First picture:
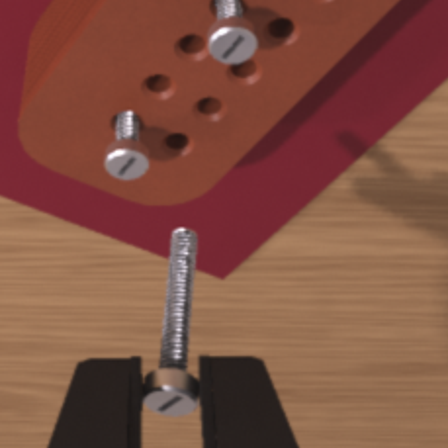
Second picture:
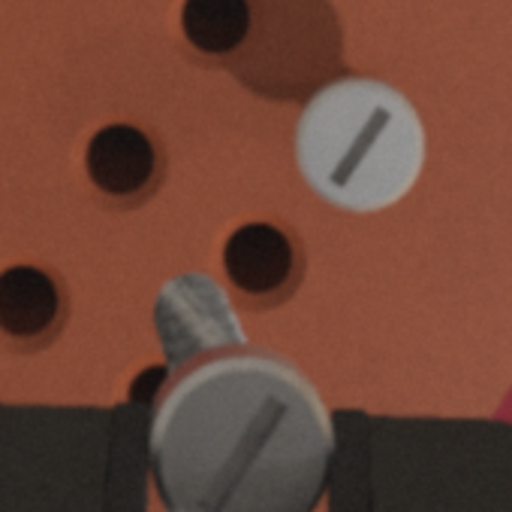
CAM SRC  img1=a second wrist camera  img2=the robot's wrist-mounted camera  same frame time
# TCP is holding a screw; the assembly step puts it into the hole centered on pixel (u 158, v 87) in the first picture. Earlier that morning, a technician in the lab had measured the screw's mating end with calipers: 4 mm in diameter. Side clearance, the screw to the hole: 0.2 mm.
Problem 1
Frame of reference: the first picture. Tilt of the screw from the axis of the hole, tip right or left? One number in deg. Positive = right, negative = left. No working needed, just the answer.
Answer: 6
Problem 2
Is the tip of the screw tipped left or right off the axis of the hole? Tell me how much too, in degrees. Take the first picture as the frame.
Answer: right, 6°
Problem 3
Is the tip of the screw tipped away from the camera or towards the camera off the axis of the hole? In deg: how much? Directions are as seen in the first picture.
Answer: towards, 1°
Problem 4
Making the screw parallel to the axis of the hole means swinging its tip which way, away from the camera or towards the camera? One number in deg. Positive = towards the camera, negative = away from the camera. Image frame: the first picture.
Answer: -1
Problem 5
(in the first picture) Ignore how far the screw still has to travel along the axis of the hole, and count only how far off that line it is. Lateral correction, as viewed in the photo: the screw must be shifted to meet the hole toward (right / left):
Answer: Left
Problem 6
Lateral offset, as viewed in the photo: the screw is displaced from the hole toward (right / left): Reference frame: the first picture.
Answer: Right
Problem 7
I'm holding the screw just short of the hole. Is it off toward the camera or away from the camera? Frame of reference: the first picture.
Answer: It's off away from the camera.
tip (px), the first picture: (184, 235)
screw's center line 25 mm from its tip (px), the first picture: (171, 388)
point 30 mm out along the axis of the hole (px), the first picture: (161, 225)
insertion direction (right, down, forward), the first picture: [0.00, -0.64, 0.77]
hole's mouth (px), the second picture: (257, 260)
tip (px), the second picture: (190, 310)
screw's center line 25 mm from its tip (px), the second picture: (238, 441)
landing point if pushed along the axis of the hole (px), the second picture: (203, 199)
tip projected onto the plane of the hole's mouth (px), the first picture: (179, 101)
